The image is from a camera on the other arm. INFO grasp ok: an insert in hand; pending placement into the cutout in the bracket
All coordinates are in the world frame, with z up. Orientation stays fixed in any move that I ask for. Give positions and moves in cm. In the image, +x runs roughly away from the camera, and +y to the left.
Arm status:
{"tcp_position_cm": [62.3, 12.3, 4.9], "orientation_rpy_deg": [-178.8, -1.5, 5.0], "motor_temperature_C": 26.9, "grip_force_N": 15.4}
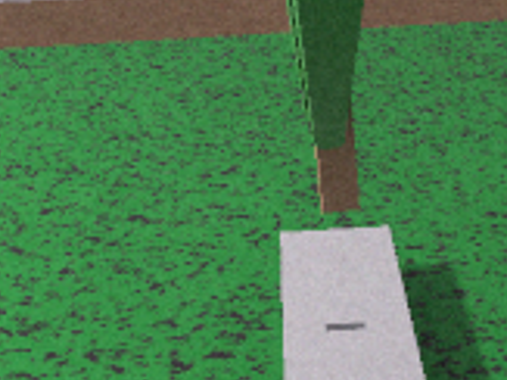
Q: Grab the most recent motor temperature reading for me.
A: 26.9 C

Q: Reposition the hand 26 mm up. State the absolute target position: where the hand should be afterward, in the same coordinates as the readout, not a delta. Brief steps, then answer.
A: Now at [62.3, 12.3, 4.9]
Move by [0.0, 0.0, 2.6]
x: 62.3 + 0.0 = 62.3
y: 12.3 + 0.0 = 12.3
z: 4.9 + 2.6 = 7.5
Answer: [62.3, 12.3, 7.5]
